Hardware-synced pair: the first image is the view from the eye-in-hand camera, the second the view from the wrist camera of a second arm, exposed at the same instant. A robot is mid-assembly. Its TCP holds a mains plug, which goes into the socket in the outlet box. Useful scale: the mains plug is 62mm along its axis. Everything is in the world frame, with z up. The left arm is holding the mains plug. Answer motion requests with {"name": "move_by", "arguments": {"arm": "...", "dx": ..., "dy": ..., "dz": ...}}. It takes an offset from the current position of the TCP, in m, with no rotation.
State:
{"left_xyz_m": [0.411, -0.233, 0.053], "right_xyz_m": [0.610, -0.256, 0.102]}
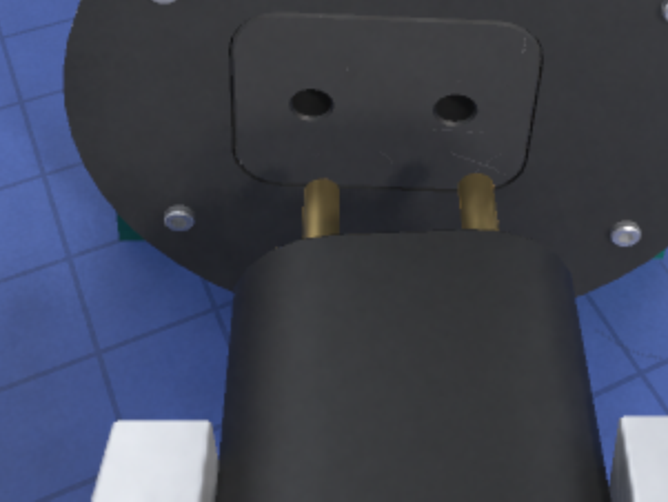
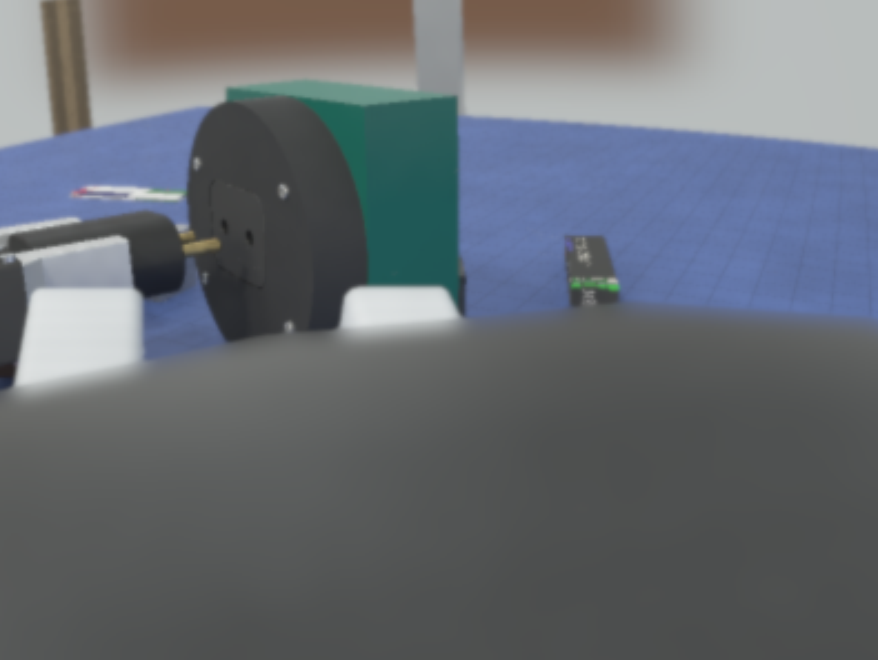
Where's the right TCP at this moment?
[0.610, -0.256, 0.102]
